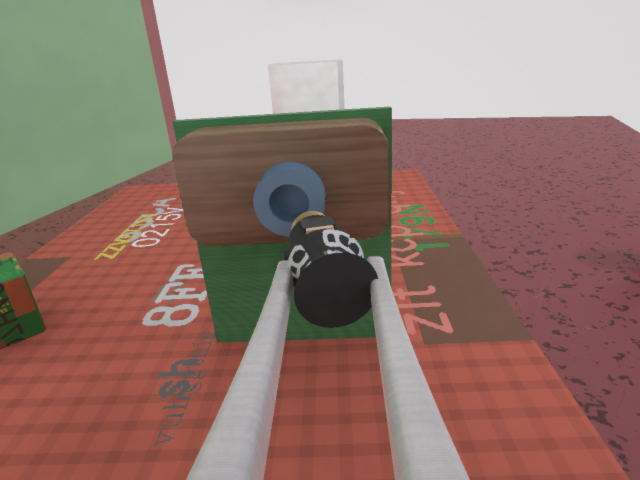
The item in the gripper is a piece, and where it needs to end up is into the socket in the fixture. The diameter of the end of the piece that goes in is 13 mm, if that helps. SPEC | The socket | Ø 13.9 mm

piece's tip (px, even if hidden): [310, 228]
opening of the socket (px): [288, 203]
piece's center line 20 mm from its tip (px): [322, 256]
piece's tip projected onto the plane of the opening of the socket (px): [312, 218]
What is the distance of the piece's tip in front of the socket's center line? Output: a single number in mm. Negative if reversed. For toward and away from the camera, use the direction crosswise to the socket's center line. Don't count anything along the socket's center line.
-4
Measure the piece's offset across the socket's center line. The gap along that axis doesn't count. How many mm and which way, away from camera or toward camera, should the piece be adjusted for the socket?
4 mm toward the camera.
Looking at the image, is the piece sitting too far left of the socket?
No
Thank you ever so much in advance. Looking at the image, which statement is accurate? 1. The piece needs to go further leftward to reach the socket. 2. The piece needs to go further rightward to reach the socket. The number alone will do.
1
